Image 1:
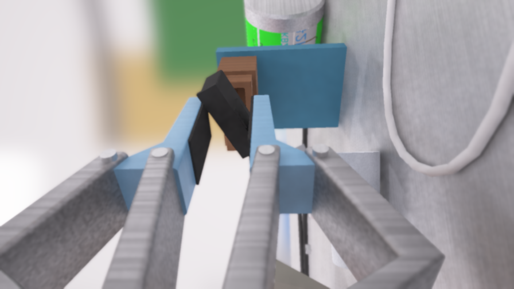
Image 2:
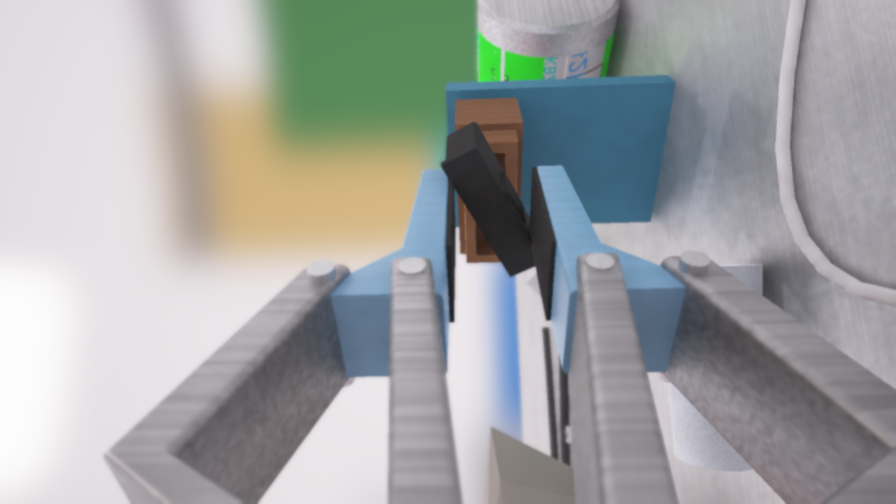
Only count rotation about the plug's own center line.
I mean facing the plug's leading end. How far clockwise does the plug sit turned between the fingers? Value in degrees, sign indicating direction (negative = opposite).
+27

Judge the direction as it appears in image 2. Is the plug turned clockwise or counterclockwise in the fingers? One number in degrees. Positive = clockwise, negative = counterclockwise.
-27

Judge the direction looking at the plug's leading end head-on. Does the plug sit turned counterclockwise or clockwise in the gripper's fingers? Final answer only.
clockwise

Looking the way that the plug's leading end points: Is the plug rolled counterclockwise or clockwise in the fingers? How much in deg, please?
counterclockwise, 27 degrees
